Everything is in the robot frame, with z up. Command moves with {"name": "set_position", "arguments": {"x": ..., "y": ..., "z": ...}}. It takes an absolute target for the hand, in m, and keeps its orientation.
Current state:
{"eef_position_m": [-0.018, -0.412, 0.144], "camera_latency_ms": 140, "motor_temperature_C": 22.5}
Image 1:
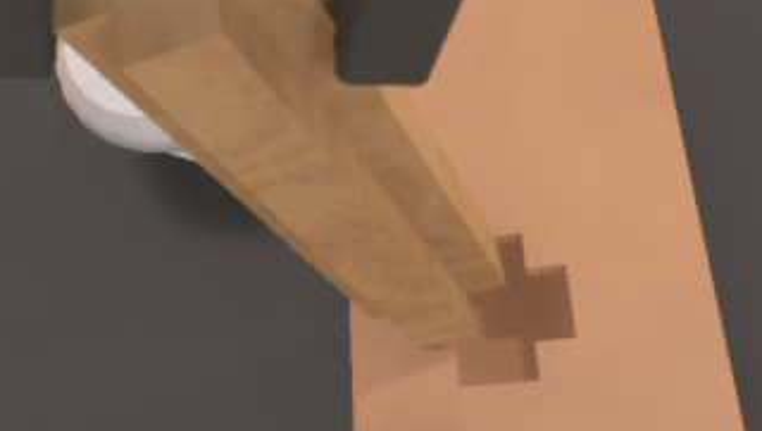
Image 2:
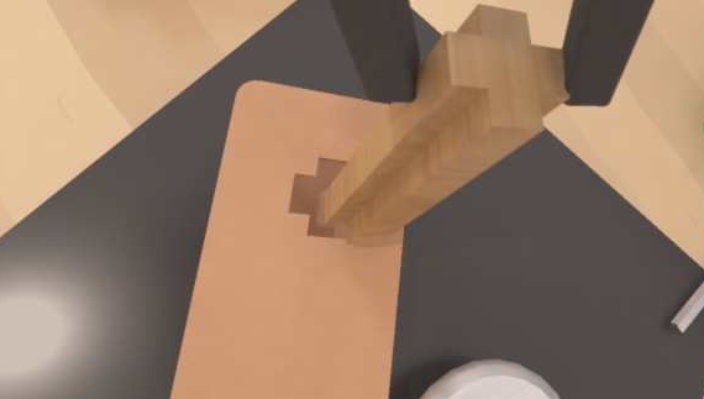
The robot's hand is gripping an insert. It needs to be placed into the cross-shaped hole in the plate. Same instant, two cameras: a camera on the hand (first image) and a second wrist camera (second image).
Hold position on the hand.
{"name": "set_position", "arguments": {"x": -0.018, "y": -0.412, "z": 0.144}}
